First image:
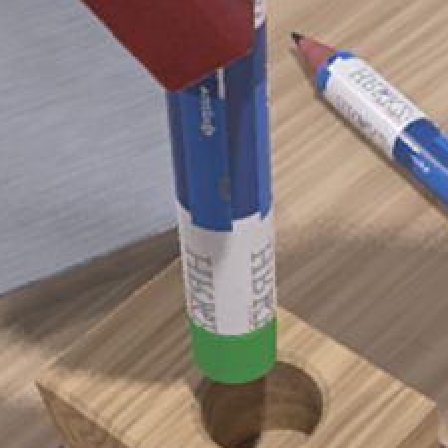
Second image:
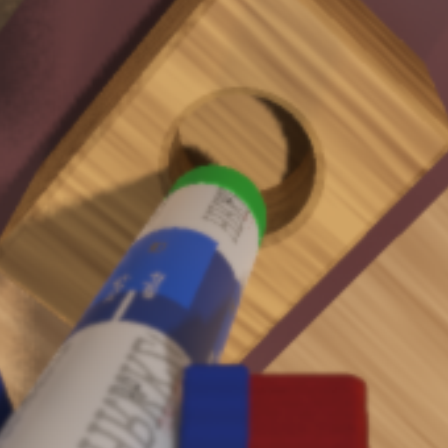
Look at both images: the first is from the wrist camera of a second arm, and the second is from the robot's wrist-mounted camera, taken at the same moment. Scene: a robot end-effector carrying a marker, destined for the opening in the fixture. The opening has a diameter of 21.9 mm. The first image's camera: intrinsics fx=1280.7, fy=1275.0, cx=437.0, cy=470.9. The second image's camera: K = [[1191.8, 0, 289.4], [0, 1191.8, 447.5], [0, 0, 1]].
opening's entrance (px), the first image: (260, 402)
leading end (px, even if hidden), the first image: (235, 356)
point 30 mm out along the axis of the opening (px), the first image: (236, 288)
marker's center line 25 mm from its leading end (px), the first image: (227, 246)
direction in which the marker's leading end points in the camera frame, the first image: [-0.07, 0.63, 0.78]
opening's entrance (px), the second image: (241, 171)
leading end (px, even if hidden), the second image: (216, 214)
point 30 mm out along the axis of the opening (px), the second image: (235, 247)
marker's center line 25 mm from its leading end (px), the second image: (190, 265)
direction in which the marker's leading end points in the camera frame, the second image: [0.07, -0.43, 0.90]
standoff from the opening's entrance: 9 mm
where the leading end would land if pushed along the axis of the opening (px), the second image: (219, 192)
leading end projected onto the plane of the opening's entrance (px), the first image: (243, 388)
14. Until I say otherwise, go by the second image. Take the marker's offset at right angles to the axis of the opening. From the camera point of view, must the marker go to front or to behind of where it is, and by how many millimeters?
To front, 4 mm
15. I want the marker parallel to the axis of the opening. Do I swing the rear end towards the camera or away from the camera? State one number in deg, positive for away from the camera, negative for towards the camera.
+5
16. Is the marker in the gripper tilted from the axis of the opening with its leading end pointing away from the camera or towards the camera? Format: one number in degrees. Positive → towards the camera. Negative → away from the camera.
-5
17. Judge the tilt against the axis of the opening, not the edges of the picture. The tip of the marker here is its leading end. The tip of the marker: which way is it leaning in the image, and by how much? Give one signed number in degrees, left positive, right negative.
-5°
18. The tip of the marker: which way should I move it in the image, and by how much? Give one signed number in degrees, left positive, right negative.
5°
